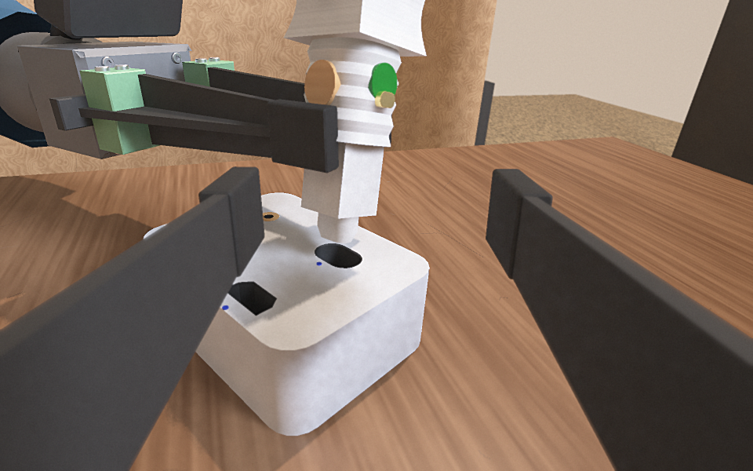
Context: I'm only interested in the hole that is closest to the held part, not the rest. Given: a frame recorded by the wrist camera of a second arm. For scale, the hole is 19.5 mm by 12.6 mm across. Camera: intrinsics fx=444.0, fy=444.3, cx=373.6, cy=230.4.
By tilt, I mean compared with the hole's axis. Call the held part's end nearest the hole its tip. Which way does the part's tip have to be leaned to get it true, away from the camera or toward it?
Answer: Away

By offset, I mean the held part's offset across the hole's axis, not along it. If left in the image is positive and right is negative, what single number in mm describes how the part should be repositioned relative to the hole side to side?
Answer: -0.9 mm

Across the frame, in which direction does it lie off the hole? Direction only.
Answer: left

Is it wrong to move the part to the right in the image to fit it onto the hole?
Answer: No

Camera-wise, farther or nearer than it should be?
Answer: Nearer

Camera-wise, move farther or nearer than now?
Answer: Farther

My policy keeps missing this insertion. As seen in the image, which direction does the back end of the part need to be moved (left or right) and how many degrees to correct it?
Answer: Left, 5 degrees

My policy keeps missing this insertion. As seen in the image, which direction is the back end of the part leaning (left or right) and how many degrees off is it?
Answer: Right, 5 degrees
